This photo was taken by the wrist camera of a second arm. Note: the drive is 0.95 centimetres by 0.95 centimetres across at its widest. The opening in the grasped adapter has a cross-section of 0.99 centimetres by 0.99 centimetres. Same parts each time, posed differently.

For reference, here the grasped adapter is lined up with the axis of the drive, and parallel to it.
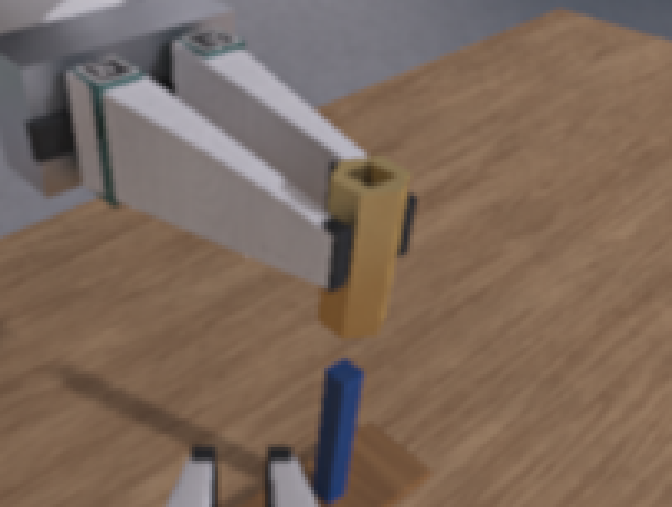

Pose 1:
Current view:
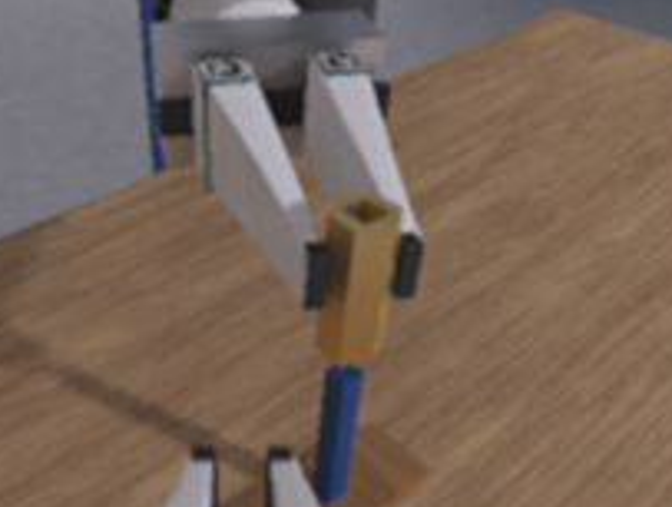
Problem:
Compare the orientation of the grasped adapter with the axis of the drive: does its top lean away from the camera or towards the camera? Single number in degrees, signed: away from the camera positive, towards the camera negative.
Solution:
0

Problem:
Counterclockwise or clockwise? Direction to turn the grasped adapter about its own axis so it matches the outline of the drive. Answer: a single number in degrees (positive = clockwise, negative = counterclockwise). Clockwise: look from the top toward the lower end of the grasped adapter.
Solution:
0

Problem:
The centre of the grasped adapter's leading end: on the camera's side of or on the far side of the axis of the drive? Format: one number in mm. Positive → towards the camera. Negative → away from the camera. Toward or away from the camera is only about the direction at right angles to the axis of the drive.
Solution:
0.0

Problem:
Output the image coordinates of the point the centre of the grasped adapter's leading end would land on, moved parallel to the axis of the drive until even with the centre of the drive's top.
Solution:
(344, 370)

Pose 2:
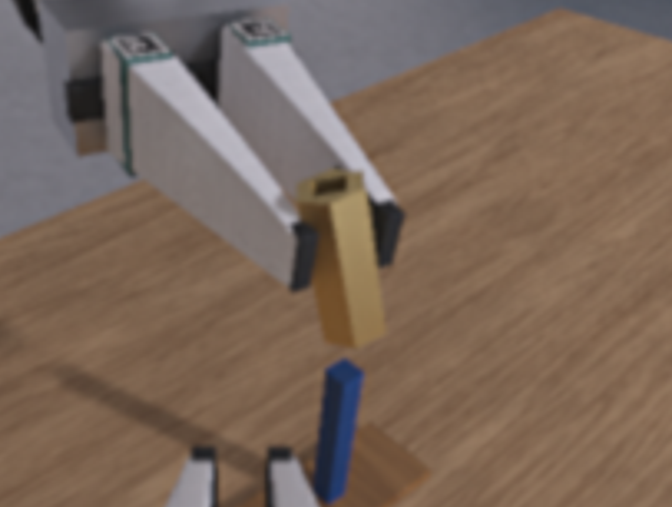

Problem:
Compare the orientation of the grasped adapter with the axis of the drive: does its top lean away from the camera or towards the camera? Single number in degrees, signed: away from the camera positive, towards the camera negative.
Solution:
3

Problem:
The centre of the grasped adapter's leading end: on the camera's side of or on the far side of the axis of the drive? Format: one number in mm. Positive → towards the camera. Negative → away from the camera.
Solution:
-0.9

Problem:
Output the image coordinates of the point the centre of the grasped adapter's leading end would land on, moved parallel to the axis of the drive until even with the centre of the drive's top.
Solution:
(348, 369)

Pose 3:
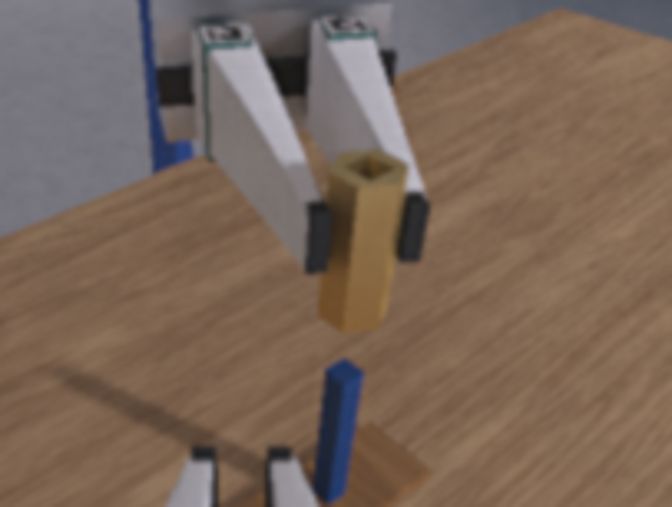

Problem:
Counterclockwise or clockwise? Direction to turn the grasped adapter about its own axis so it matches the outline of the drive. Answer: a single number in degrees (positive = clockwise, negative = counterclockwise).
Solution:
0

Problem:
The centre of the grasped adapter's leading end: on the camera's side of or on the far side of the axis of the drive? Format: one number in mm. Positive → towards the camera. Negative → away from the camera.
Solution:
0.1

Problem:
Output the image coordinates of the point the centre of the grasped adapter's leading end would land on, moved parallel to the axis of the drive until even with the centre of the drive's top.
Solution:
(344, 370)

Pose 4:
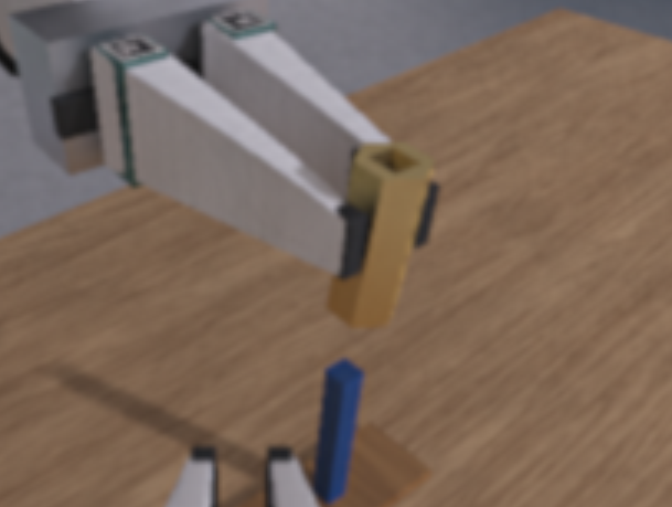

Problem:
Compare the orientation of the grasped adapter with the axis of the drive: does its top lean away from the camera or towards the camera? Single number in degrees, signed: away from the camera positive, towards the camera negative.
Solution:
0

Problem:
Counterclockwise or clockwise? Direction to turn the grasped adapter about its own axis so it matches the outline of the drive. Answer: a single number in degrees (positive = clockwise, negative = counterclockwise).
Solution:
-1

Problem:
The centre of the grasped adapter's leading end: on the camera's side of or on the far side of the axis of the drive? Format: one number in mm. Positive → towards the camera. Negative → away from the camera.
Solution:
1.4

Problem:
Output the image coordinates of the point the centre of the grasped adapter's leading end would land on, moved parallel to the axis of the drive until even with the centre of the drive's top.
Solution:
(351, 374)

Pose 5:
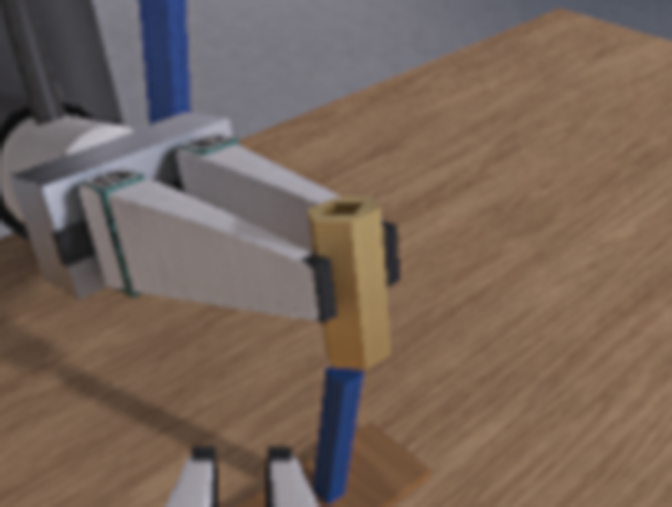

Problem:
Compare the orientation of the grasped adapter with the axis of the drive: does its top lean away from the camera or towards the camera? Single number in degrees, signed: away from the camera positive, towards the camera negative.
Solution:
10

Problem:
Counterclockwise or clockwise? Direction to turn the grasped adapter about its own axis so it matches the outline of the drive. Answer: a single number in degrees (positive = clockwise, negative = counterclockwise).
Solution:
28

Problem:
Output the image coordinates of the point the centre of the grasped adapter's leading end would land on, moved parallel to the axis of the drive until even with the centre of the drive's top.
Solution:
(354, 370)

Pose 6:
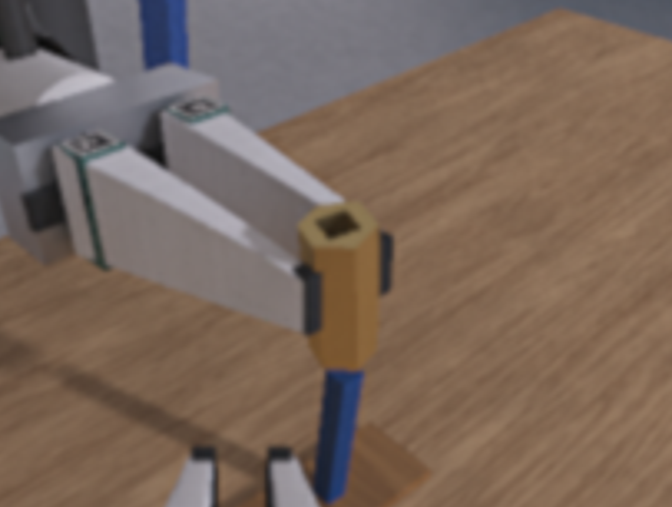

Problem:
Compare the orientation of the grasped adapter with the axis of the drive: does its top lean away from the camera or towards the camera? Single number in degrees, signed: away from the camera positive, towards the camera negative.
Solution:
-6

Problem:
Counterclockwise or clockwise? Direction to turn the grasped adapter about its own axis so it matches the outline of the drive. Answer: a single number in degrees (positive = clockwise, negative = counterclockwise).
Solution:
-19

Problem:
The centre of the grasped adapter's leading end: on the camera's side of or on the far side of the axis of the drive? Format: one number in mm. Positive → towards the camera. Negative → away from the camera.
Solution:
1.9

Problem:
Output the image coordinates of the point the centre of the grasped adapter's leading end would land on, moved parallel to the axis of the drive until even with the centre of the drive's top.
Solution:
(339, 374)
